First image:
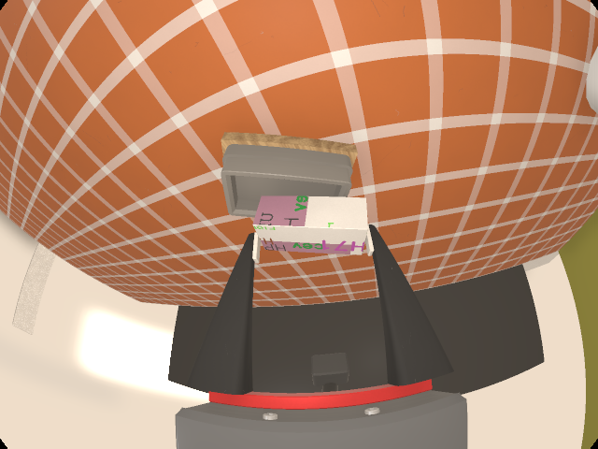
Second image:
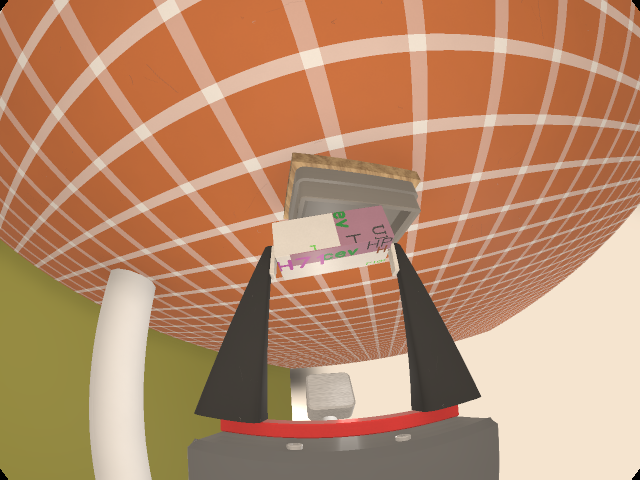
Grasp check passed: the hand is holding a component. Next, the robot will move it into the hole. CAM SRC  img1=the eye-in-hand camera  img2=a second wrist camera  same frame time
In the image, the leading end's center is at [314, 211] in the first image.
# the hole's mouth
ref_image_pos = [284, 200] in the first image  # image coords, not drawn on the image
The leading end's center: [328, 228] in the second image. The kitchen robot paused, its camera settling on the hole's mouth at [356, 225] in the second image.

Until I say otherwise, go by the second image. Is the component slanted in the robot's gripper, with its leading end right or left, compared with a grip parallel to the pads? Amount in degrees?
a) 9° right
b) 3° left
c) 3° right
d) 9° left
d
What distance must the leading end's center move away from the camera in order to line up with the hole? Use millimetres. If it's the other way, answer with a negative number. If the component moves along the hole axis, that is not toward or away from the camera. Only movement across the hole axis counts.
7.9
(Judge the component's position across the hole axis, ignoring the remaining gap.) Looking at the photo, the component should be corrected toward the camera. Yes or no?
No
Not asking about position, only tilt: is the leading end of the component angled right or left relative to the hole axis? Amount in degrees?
left, 6°
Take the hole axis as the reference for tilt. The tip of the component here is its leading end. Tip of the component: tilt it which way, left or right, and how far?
6° to the right
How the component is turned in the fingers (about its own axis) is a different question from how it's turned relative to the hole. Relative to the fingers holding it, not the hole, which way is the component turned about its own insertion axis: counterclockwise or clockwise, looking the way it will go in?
Counterclockwise
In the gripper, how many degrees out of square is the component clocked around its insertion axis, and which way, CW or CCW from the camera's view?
2° CCW
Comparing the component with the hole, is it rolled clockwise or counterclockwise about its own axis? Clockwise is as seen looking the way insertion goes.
counterclockwise
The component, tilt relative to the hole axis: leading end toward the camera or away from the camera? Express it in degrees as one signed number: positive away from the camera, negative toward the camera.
-2
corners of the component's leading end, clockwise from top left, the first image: [261, 195], [366, 197], [361, 225], [271, 222]
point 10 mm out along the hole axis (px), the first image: [283, 214]
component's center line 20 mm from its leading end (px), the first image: [310, 240]
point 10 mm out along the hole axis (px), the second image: [359, 240]
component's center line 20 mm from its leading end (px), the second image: [336, 260]
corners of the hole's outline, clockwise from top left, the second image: [308, 203], [412, 214], [391, 242], [300, 237]
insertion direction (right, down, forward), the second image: [-0.07, -0.82, 0.56]
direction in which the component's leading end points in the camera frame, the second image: [-0.18, -0.82, 0.54]
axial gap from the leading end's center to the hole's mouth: 4.5 mm
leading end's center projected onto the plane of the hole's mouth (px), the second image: [327, 221]
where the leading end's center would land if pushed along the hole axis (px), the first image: [314, 205]
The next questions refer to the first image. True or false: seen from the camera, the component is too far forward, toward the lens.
False
